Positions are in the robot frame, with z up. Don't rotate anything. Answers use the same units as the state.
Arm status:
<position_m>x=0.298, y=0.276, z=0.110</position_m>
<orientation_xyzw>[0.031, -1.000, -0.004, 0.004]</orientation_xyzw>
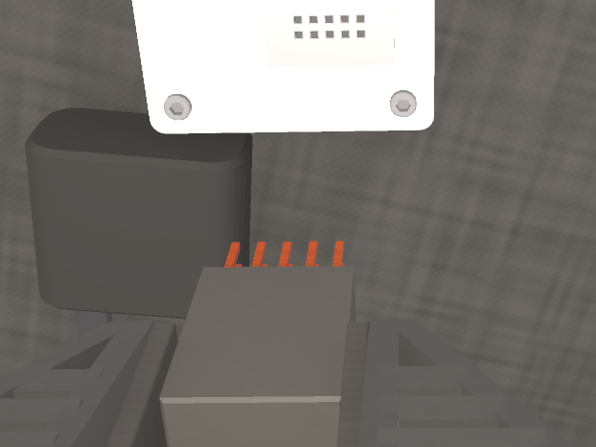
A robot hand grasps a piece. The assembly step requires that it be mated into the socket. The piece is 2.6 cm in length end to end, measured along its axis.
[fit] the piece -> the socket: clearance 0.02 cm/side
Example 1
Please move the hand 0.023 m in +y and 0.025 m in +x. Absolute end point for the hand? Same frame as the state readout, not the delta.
x=0.323, y=0.299, z=0.110
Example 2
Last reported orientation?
[0.031, -1.000, -0.004, 0.004]
